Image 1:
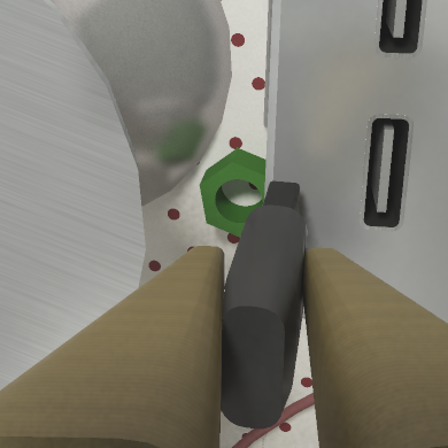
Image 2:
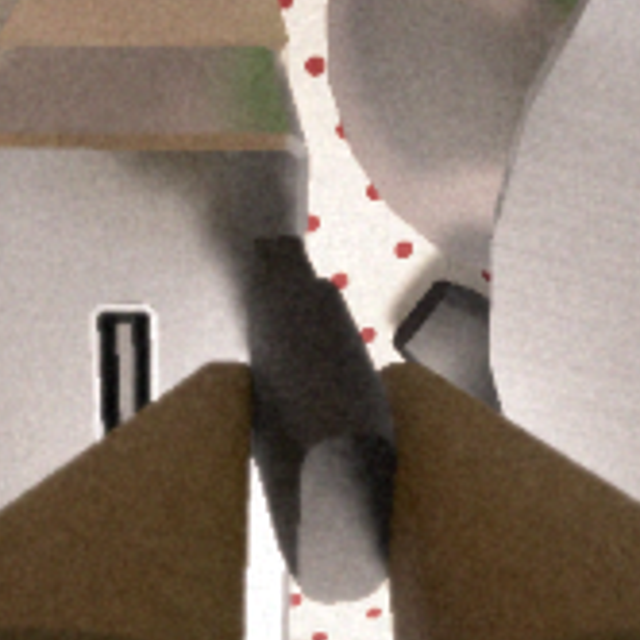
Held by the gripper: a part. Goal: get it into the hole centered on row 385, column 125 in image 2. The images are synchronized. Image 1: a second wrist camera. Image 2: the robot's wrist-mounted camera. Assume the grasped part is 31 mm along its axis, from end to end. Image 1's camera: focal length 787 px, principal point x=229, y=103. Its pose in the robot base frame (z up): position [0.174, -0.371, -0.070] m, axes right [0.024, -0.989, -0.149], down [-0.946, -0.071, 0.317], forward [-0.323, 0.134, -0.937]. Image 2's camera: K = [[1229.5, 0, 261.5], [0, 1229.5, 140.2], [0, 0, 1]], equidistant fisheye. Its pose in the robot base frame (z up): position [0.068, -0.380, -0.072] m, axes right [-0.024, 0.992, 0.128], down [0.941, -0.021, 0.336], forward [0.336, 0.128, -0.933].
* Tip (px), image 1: x=282, y=232
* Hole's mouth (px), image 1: x=385, y=173
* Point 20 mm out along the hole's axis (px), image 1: x=404, y=243
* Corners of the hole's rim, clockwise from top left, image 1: x=372, y=117, x=409, y=119, x=398, y=227, x=363, y=225
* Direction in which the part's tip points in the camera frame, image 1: [0.17, -0.31, 0.94]
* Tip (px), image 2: x=276, y=313
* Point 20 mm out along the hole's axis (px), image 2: x=116, y=510
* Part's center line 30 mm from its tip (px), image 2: x=343, y=511
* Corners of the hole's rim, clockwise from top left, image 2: x=96, y=309, x=150, y=309, x=153, y=456, x=102, y=456
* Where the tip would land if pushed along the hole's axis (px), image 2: x=274, y=302
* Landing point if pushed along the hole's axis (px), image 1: x=283, y=225
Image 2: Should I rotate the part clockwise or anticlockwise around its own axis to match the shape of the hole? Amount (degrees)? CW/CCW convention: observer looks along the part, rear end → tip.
Clockwise, 1°
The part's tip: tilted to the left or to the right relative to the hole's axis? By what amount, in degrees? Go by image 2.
Left, 5°
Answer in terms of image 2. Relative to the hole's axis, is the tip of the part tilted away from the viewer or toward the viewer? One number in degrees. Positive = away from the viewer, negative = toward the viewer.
-1
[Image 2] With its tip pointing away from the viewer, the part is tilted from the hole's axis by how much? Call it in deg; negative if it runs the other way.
-1
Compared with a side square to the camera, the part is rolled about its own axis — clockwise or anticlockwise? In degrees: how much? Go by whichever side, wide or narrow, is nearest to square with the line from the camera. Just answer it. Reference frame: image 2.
Clockwise, 17°
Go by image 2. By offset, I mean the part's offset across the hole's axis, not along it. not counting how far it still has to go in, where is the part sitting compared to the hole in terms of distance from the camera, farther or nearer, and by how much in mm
nearer, 8.6 mm
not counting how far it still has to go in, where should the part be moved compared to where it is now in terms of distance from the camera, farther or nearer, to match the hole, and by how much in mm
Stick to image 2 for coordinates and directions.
farther, 8.6 mm
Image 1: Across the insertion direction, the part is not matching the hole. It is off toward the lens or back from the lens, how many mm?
Back from the lens, 6.6 mm.
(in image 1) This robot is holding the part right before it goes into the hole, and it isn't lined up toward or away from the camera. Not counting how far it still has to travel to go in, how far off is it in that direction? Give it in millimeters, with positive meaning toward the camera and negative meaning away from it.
-6.6 mm
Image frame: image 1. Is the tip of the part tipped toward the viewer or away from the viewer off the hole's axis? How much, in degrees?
Away, 1°
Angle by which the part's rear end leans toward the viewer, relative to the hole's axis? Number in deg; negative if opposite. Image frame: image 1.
1
